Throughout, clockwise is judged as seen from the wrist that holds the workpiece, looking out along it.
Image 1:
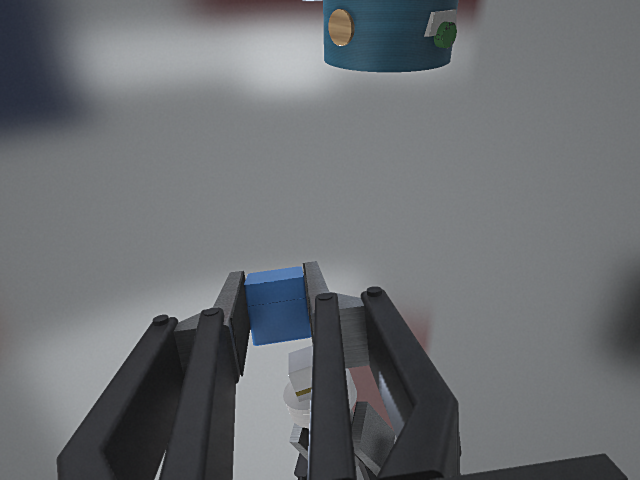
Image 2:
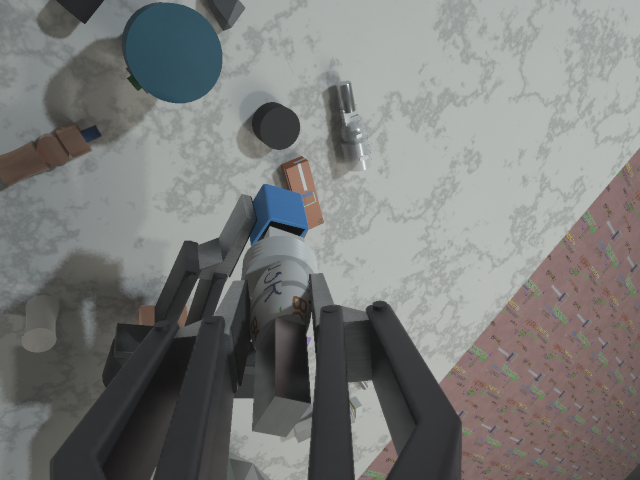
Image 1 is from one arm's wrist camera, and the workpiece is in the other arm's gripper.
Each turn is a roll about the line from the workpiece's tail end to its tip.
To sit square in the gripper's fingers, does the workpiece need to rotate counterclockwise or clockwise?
Counterclockwise
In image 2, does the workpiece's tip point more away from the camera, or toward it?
Away
